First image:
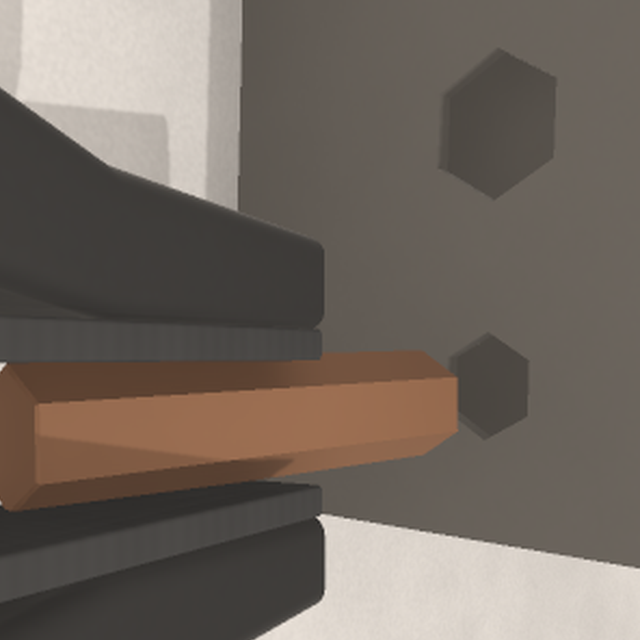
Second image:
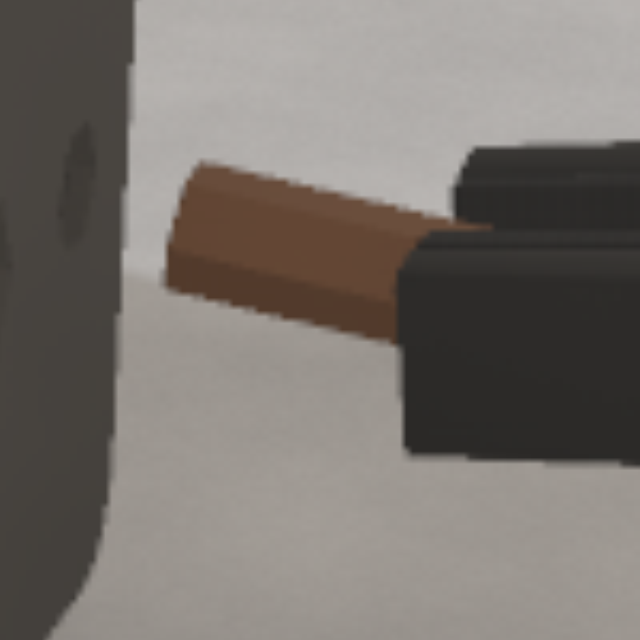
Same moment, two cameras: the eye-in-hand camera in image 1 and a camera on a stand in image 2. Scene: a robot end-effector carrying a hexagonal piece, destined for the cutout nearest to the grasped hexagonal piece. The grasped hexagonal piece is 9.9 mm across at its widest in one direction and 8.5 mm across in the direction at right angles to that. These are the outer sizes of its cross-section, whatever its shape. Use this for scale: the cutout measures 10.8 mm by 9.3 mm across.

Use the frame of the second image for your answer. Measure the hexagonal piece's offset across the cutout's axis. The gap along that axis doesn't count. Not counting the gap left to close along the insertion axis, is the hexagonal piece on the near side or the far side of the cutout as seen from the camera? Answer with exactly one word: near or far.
far

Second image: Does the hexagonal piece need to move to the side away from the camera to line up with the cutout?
No

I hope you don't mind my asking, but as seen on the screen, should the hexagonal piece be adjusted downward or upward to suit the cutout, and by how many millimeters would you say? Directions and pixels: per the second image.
Upward, 1.7 mm

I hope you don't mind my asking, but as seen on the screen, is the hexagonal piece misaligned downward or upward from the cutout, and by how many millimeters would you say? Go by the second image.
Downward, 1.7 mm

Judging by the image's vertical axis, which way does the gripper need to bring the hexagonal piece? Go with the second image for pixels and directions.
Up

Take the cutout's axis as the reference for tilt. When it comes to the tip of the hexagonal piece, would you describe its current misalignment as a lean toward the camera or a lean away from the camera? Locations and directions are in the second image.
Toward

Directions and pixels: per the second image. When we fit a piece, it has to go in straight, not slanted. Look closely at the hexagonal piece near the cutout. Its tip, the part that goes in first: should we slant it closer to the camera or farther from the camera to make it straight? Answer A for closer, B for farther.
B

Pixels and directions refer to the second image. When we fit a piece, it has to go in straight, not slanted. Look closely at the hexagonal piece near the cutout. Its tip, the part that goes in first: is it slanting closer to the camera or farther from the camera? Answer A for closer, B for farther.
A

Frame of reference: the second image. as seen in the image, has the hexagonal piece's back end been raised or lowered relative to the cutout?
it's been lowered.

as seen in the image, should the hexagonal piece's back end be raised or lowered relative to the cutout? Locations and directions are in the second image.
it should be raised.

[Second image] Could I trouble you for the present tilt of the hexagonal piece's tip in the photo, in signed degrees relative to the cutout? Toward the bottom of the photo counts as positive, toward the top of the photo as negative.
-7.1°
